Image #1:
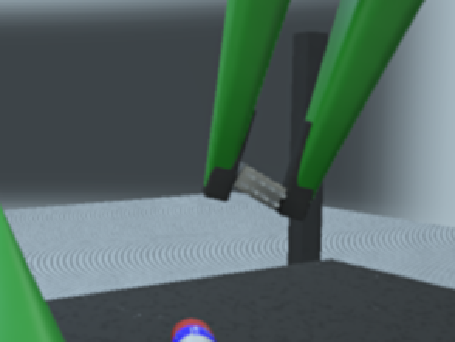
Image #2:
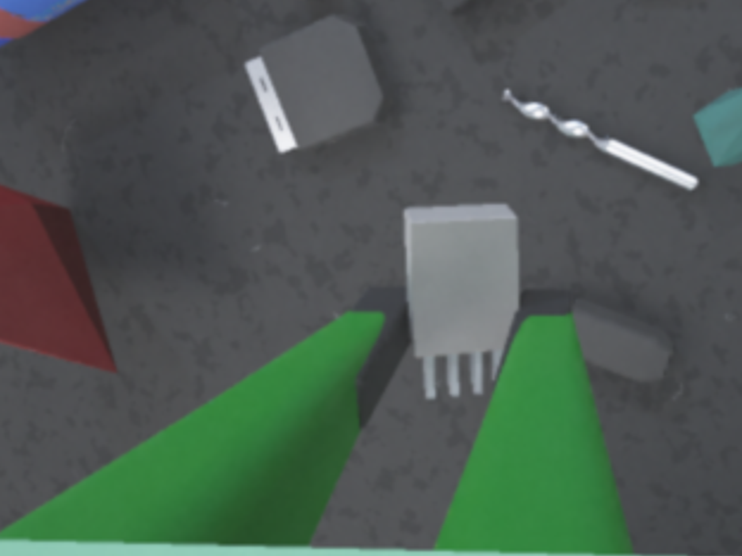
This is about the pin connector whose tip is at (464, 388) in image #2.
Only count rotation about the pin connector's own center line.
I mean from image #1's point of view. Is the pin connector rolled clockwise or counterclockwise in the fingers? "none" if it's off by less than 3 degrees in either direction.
Clockwise
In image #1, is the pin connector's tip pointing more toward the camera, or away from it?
Toward
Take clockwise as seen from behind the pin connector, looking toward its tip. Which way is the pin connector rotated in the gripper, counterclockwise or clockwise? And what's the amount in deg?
18 degrees counterclockwise
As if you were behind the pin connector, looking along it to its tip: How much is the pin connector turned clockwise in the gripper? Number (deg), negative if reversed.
-18
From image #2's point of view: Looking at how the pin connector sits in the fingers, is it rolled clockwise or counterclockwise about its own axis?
Counterclockwise
